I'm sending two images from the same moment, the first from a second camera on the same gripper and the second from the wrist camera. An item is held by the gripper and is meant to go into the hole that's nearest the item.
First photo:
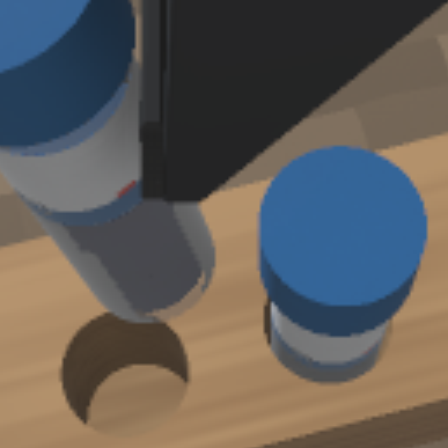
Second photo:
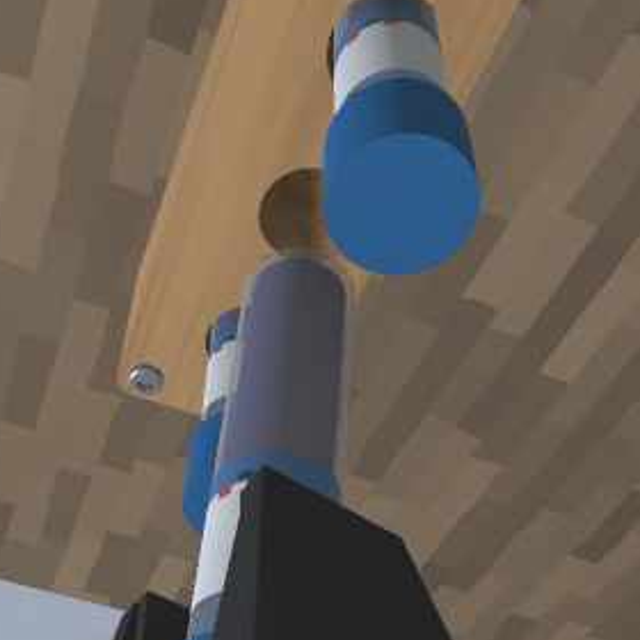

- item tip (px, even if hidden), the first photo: (151, 261)
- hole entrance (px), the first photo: (125, 372)
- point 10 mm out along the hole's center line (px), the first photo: (118, 355)
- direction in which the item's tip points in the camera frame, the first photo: [0.18, 0.38, 0.91]
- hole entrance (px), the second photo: (310, 217)
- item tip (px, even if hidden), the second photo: (300, 289)
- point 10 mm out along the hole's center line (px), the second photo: (310, 250)
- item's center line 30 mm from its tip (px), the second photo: (282, 445)
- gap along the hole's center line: 33 mm
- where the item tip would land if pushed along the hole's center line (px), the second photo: (302, 171)
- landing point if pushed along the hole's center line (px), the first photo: (167, 328)
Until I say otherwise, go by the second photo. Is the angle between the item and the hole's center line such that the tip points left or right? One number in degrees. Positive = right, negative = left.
+4
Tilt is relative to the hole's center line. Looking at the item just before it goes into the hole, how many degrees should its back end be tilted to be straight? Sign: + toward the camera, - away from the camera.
+4°
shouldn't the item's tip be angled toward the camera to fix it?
no
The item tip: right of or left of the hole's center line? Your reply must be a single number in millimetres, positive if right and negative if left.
-1
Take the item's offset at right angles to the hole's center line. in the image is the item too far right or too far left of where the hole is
too far left
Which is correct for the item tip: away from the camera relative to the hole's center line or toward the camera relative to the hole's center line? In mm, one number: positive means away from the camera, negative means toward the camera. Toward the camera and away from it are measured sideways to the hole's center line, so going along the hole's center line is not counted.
-8
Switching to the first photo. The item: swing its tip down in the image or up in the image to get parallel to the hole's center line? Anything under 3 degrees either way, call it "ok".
ok
